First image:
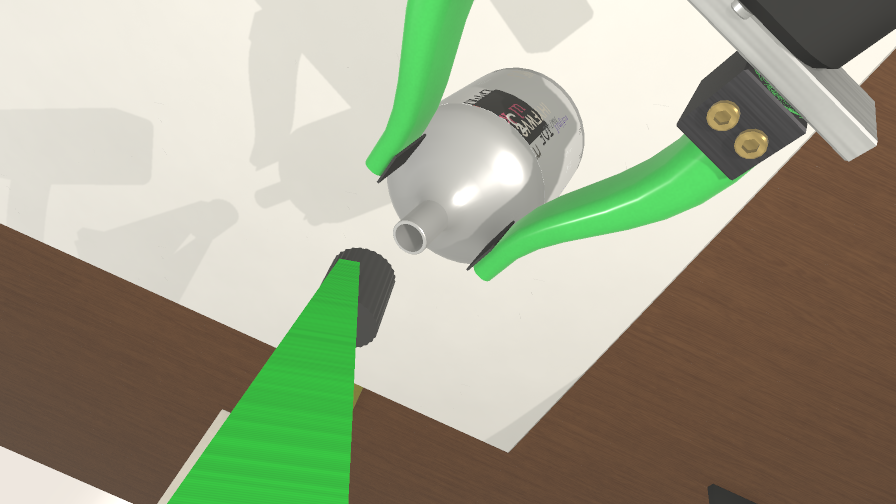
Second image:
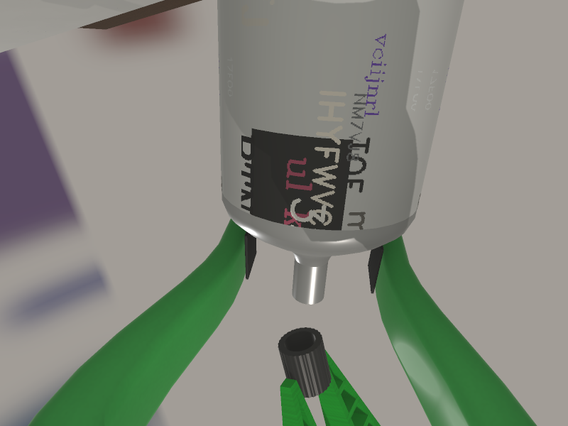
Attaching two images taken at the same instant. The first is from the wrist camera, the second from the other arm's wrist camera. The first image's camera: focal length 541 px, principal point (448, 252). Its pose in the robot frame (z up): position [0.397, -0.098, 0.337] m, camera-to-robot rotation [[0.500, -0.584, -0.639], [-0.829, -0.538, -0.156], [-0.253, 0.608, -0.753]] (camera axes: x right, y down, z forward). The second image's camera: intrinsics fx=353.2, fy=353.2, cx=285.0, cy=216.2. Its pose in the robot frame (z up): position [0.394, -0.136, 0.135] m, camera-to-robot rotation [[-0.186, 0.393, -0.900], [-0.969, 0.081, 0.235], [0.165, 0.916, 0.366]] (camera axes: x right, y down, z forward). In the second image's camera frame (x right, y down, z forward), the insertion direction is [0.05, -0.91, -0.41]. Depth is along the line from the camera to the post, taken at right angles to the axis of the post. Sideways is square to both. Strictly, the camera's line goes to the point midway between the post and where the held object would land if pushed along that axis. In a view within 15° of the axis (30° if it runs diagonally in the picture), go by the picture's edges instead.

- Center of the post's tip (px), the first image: (409, 238)
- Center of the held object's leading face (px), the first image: (363, 273)
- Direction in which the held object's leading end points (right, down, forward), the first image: [0.15, -0.59, 0.79]
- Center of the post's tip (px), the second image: (307, 294)
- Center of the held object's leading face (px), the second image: (299, 340)
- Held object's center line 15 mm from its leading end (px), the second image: (307, 371)
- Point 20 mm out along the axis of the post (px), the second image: (303, 336)
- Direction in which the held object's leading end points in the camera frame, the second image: [-0.22, -0.94, -0.27]
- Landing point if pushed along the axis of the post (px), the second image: (304, 293)
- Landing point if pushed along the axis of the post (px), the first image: (404, 236)

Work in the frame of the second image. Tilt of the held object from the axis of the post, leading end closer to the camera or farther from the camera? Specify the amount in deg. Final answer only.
Farther, 7 degrees

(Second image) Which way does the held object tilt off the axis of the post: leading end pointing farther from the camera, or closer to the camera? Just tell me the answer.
Farther

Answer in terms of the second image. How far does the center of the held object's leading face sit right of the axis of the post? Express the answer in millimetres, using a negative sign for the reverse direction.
-1

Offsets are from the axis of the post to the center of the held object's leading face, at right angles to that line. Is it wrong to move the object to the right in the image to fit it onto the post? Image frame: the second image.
No

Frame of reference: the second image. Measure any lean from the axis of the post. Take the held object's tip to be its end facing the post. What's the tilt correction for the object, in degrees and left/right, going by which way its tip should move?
17° right

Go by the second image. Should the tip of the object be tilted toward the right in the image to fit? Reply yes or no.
yes

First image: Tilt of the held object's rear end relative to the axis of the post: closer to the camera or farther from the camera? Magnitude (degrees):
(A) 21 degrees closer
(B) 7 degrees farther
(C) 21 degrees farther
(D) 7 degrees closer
D

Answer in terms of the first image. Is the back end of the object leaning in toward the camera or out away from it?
toward
